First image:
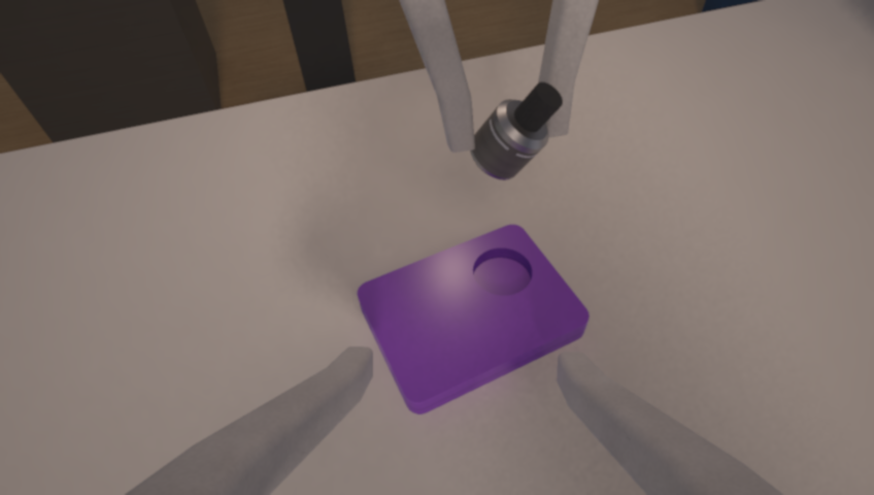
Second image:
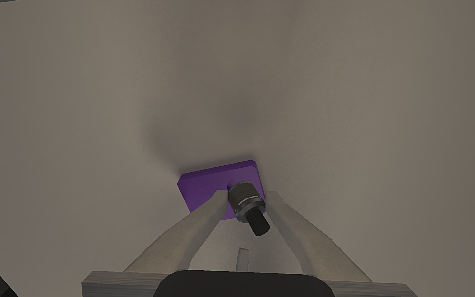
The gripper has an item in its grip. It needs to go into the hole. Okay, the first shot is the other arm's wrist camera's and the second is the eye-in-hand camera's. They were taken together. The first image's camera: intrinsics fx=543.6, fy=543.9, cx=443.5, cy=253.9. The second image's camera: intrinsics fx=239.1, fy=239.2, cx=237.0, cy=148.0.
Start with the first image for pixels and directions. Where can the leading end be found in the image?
(491, 159)
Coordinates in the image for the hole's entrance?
(502, 270)
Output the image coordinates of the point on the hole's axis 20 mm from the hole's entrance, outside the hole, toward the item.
(505, 236)
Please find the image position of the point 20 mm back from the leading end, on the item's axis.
(524, 123)
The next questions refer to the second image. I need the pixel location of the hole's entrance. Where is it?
(239, 187)
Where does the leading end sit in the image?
(239, 189)
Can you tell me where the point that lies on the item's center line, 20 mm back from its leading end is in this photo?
(252, 212)
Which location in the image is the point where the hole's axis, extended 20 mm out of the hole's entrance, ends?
(239, 203)
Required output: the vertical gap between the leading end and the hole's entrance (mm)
34.3
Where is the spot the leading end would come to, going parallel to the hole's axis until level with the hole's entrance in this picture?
(240, 163)
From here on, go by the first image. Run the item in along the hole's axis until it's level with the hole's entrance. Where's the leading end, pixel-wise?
(487, 224)
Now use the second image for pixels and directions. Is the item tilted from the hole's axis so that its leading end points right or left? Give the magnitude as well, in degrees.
27.5 degrees left
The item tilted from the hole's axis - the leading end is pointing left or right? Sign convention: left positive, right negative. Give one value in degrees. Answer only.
+27.5
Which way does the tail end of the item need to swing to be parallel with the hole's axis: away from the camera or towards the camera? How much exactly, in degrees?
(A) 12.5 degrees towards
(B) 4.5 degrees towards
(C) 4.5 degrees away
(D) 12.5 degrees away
A
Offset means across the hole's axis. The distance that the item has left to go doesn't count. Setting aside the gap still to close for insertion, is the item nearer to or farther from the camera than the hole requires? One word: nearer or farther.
nearer
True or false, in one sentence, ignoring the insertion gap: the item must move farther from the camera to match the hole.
True, it must move farther from the camera.
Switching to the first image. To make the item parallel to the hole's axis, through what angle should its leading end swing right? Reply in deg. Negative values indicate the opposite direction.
+29.8
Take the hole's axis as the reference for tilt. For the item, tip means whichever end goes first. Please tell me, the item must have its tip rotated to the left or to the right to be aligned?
To the right.
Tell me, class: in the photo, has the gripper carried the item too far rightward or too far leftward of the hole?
It has carried it too far leftward.
